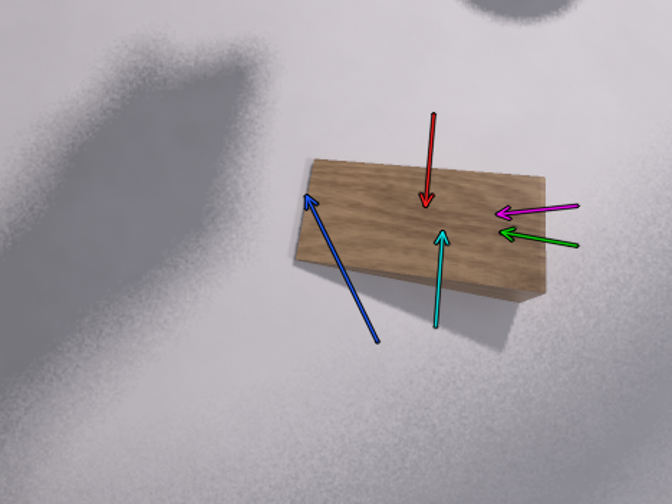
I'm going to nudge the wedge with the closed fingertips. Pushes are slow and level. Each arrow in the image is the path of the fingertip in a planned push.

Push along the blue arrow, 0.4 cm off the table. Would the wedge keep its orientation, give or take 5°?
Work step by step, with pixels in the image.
The push goes from [377, 341] to [306, 196].
In the image, it goes mostly up.
The center of mass is at [444, 227]. Projected to the push's height, it's at [441, 230].
The push's line passes left of the center of mass.
Pushing up, left of the center of mass, turns it clockwise.
Answer: No.
